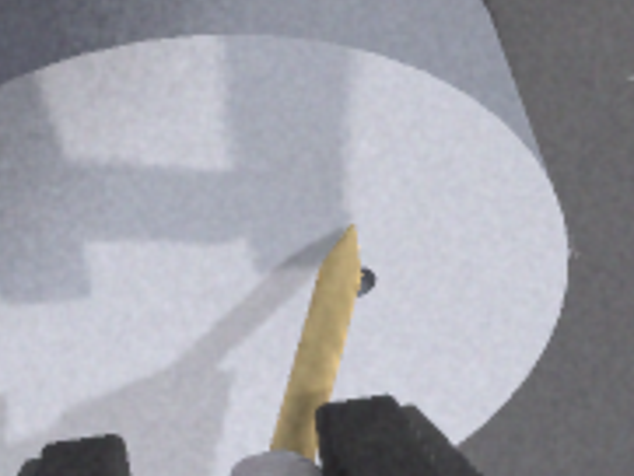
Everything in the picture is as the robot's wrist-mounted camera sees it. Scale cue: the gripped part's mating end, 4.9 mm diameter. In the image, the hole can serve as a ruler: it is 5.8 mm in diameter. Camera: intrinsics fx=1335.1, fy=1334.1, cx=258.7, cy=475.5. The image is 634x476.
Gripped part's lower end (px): x=352, y=226
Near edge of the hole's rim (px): x=349, y=267
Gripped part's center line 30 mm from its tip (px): x=298, y=432
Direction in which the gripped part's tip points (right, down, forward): [0.23, -0.82, 0.53]
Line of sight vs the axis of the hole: 49 degrees
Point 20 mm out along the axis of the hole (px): x=382, y=411
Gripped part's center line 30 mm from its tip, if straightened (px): x=402, y=434
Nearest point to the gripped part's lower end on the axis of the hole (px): x=354, y=290
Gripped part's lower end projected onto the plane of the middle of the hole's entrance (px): x=350, y=218

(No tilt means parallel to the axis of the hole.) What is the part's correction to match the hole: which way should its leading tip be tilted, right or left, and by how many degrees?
Left, 20 degrees

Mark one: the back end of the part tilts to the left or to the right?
left

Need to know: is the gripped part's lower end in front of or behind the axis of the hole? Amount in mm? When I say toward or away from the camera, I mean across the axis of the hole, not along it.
In front, 11 mm
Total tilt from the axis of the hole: 21 degrees
